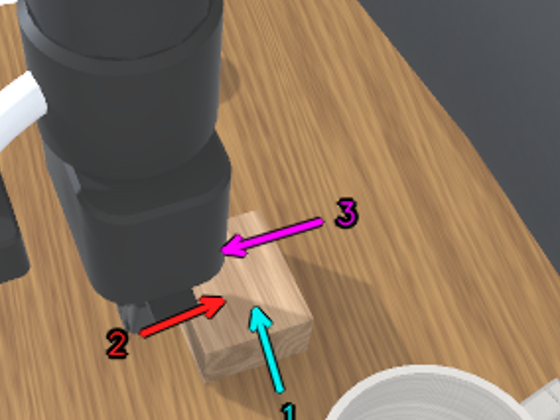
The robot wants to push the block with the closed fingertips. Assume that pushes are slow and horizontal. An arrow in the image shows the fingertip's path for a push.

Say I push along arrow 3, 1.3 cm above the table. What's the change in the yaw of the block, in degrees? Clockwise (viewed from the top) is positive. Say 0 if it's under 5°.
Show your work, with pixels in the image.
The push goes from (319, 221) to (225, 250).
In the image, it goes mostly left.
The center of mass is at (232, 295).
The push's line passes above the center of mass.
Pushing left, above the center of mass, turns it counterclockwise.
Answer: -26
